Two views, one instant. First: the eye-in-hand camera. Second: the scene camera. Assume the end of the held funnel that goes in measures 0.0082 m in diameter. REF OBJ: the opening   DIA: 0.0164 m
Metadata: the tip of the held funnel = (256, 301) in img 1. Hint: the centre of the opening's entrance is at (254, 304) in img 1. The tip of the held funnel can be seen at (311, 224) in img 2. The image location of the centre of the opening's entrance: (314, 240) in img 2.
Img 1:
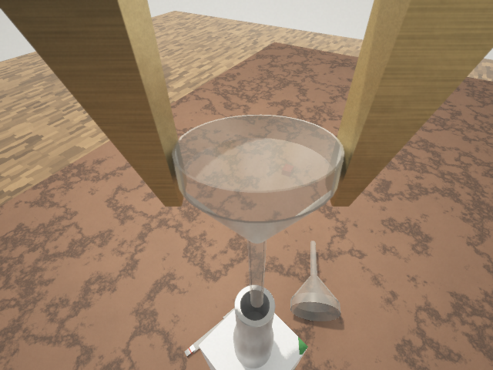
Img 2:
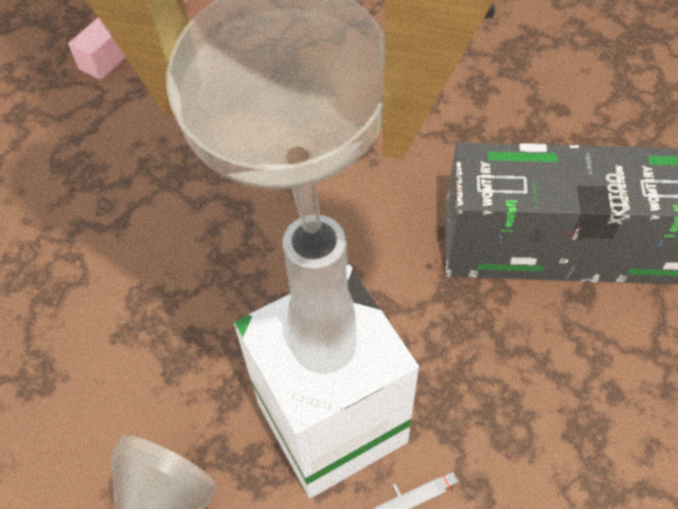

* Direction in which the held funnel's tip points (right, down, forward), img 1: [0.02, 0.82, 0.57]
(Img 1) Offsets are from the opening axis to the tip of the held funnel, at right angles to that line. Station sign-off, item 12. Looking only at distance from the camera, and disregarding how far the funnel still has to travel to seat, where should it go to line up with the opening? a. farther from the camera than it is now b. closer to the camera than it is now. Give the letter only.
a
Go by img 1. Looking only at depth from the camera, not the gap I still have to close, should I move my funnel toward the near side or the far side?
Toward the far side.
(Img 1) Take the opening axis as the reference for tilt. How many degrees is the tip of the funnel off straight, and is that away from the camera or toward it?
10.2°, toward the camera
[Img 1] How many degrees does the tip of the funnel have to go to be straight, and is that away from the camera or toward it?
10.2°, away from the camera
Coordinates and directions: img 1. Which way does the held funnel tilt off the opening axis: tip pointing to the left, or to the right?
Right
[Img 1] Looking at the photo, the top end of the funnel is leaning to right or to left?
left
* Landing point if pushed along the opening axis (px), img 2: (313, 236)
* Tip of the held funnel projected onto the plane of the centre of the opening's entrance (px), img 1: (256, 307)
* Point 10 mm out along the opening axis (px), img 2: (312, 224)
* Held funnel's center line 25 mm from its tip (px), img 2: (304, 192)
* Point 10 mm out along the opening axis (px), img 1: (255, 297)
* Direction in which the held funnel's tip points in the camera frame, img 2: [0.06, 0.38, 0.93]
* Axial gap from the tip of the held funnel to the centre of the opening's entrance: 7.4 mm
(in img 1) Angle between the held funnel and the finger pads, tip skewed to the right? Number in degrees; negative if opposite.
0.9
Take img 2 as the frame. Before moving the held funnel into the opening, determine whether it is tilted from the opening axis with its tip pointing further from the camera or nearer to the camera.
Further
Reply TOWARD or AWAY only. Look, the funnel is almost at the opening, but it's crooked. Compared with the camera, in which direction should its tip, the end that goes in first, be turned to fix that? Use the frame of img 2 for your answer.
TOWARD
